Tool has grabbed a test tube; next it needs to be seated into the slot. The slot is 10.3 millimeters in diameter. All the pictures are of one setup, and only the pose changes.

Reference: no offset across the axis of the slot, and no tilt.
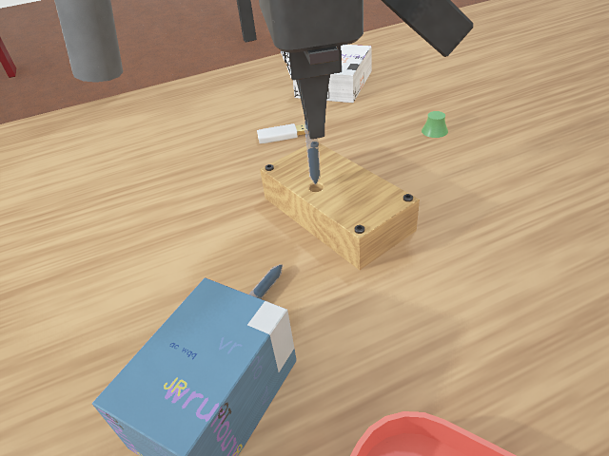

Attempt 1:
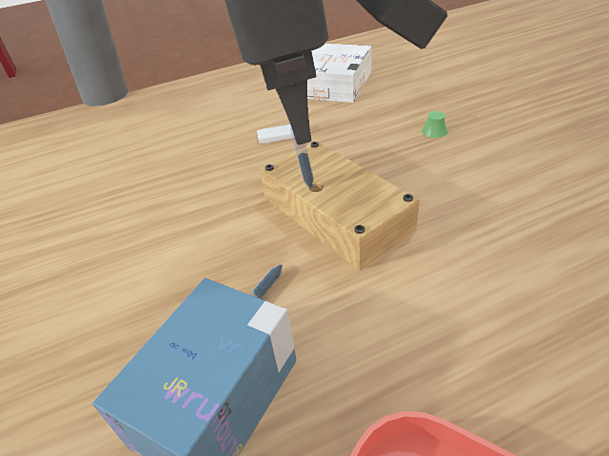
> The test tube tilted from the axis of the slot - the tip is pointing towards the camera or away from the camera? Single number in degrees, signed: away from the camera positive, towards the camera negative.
0
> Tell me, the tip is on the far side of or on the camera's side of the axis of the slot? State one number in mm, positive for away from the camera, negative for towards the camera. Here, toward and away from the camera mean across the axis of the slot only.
-1.1
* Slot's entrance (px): [316, 187]
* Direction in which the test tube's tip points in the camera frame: [0.20, 0.73, 0.66]

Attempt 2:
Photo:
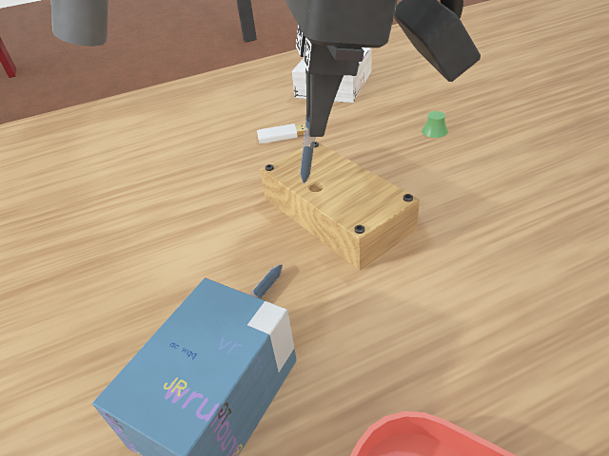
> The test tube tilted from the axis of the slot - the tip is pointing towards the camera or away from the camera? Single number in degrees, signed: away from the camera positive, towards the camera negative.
-2
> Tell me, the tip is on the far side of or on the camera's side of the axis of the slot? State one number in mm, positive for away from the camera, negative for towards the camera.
2.6
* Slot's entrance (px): [316, 187]
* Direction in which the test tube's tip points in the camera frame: [-0.11, 0.77, 0.62]

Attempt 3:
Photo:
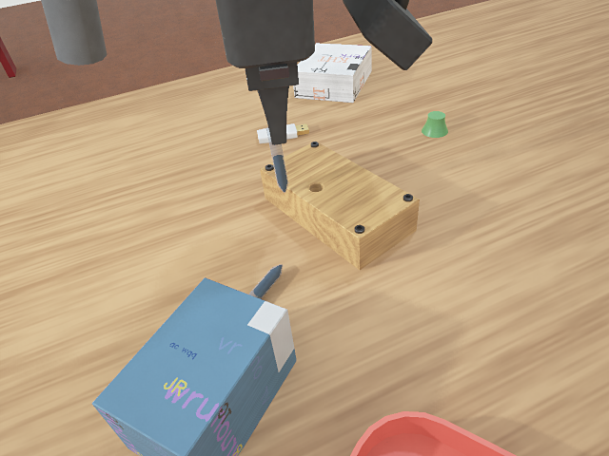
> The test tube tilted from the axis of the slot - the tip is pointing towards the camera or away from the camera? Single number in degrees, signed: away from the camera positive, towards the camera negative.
-8
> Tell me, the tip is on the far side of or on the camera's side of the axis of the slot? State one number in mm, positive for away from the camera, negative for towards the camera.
-2.4
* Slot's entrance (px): [316, 187]
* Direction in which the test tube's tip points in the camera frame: [0.14, 0.82, 0.56]

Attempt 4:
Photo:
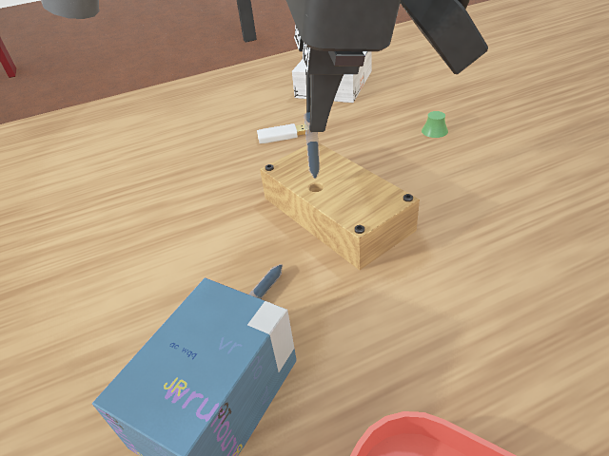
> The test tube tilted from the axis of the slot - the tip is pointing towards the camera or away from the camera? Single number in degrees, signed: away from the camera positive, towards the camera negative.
0
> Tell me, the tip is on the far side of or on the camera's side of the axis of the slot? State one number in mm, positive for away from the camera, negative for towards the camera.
0.1
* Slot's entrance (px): [316, 187]
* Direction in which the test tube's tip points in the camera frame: [0.08, 0.74, 0.66]

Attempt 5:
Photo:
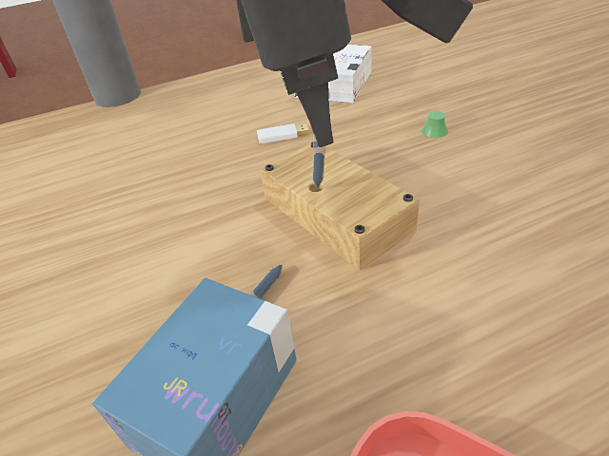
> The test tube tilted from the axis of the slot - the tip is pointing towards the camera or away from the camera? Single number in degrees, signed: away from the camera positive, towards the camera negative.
6
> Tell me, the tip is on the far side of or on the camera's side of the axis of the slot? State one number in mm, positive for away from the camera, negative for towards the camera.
-4.2
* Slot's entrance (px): [316, 187]
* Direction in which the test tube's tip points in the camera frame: [-0.02, 0.68, 0.74]

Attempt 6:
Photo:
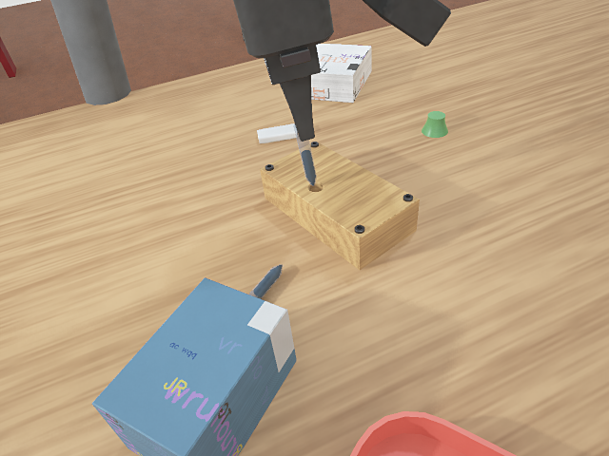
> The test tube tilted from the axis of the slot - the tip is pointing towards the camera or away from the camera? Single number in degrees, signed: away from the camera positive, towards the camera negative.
-1
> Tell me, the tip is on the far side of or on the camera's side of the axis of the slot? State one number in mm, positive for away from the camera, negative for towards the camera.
0.9
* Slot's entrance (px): [316, 187]
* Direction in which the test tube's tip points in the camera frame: [0.19, 0.74, 0.64]

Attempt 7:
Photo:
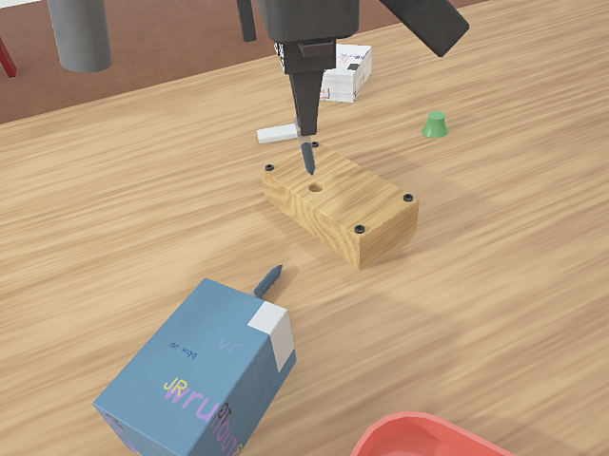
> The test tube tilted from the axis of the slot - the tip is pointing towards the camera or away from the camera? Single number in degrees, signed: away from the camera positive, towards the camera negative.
9
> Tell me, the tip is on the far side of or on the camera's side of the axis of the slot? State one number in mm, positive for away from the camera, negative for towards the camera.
4.6
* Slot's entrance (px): [316, 187]
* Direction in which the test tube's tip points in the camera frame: [0.16, 0.61, 0.77]
